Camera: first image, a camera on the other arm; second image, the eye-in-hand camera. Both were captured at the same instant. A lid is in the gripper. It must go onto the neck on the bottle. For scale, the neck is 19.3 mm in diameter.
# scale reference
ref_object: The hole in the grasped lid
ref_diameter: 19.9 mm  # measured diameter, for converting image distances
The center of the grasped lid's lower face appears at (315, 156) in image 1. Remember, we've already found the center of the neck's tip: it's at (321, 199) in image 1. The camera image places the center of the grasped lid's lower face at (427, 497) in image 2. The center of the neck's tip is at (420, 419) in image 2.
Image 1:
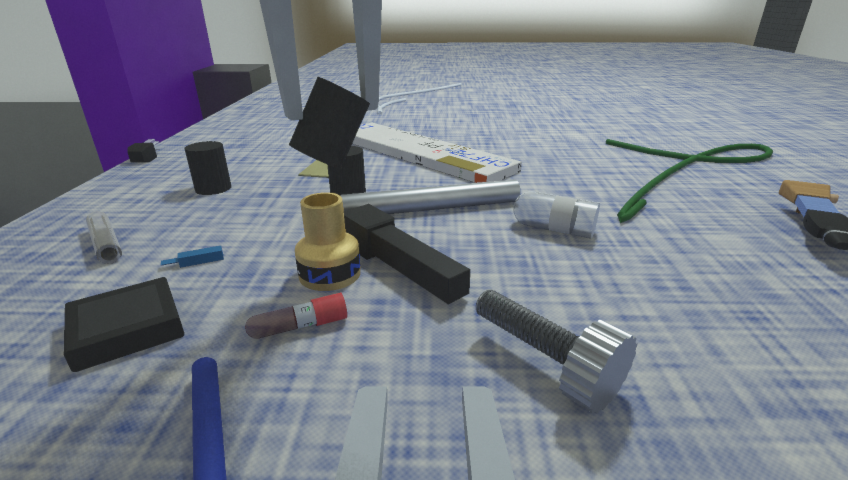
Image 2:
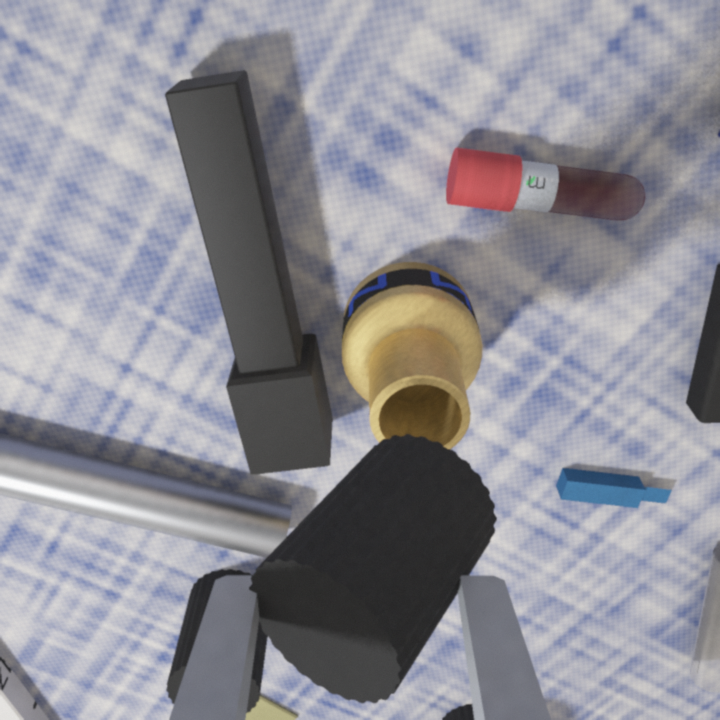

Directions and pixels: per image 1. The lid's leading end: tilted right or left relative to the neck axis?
left
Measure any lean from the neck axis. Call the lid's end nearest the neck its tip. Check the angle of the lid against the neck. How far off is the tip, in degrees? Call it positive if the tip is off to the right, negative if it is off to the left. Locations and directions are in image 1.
-30°
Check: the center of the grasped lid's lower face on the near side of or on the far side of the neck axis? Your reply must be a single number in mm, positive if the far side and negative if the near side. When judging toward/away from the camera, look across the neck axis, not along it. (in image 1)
1.9
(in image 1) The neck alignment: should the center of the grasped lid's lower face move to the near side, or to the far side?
near side
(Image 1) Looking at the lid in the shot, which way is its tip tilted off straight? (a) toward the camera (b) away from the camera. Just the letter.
a
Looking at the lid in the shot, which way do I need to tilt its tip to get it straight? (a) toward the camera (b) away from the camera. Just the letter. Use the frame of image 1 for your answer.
b
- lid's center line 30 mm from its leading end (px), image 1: (342, 94)
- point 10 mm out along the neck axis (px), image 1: (318, 179)
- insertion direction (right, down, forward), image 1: [0.00, 0.88, 0.48]
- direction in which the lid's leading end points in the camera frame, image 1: [-0.43, 0.89, 0.15]
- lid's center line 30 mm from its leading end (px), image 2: (327, 624)
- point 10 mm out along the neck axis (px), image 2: (424, 451)
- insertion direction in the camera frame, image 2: [0.00, -0.50, 0.86]
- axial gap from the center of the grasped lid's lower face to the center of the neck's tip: 20.0 mm
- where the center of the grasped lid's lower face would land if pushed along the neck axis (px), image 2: (418, 428)
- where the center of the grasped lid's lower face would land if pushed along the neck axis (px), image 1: (320, 198)
